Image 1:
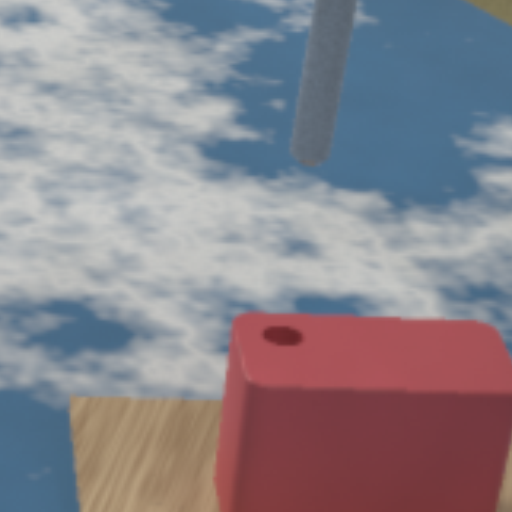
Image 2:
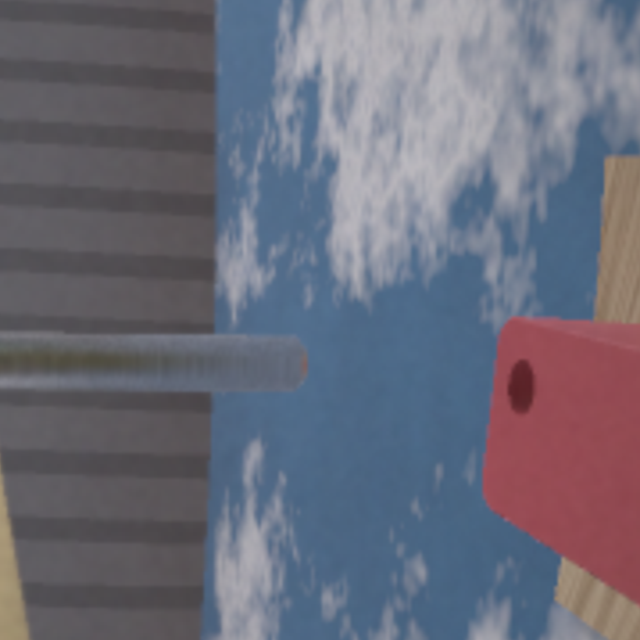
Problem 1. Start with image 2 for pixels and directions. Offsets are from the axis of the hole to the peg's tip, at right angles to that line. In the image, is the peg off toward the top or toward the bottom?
Top
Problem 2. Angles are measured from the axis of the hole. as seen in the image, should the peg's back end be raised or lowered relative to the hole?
it should be raised.
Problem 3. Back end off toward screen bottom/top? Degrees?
Toward screen bottom, 2°
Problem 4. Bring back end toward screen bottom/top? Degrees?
Toward screen top, 2°
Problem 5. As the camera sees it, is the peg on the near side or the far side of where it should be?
the near side
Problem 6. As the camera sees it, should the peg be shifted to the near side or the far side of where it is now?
the far side
